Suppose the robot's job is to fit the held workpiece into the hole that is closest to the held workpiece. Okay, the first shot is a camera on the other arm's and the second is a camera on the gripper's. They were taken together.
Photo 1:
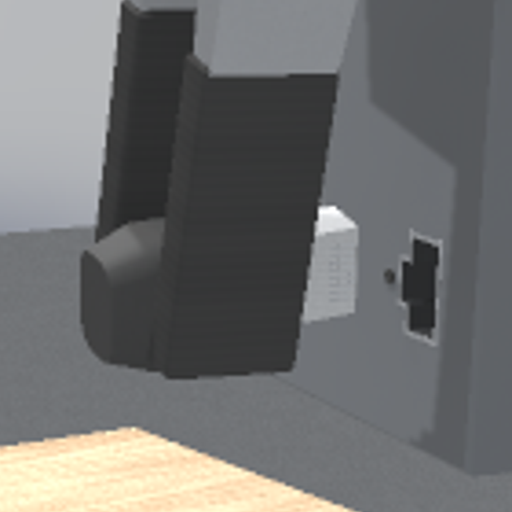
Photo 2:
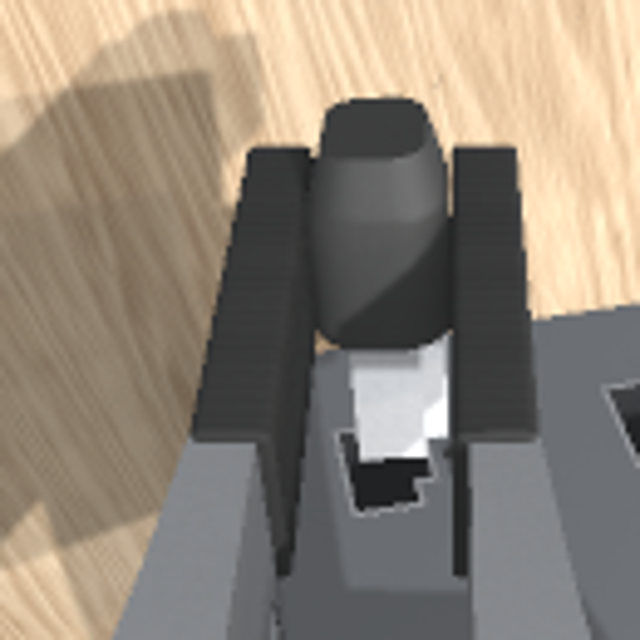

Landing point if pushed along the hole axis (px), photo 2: [397, 491]

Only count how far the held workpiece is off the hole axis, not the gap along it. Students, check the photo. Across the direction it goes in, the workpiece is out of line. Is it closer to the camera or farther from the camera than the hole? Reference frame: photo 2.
Closer

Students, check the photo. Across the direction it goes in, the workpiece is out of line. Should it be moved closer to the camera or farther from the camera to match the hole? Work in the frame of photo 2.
Farther
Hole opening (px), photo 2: [378, 467]

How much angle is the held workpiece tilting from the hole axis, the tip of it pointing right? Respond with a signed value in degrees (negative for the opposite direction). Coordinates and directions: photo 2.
1
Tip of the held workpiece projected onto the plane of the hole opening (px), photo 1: [419, 255]
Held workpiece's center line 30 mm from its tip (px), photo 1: [125, 301]
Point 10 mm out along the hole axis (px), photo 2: [374, 403]
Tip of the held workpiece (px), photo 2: [394, 424]

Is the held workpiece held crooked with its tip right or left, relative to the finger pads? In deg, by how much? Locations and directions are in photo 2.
Right, 2°
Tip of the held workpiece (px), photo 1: [345, 259]
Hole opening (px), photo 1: [423, 288]
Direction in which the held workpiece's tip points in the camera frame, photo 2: [0.04, 0.83, 0.56]

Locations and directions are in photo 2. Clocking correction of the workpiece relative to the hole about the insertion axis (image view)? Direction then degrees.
CCW 13 deg

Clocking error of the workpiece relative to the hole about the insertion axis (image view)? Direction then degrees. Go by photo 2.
CW 13 deg
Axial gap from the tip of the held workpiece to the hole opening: 11 mm
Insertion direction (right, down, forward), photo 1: [0.90, -0.09, 0.43]

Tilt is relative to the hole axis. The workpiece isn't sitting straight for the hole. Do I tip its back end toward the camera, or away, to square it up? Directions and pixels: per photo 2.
Toward
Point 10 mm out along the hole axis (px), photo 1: [353, 292]

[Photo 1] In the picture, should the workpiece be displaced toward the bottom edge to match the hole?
Yes
